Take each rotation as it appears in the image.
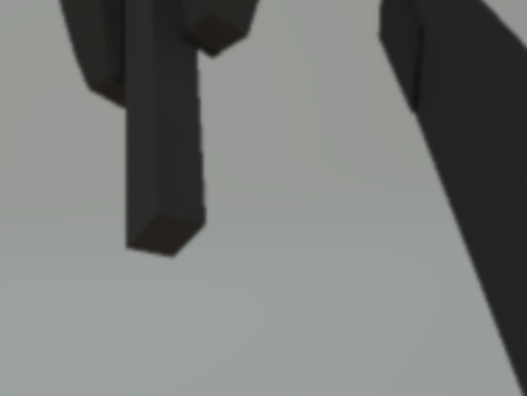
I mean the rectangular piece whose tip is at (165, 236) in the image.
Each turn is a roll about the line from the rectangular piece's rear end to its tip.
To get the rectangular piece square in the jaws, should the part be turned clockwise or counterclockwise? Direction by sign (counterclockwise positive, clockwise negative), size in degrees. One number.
-21.7
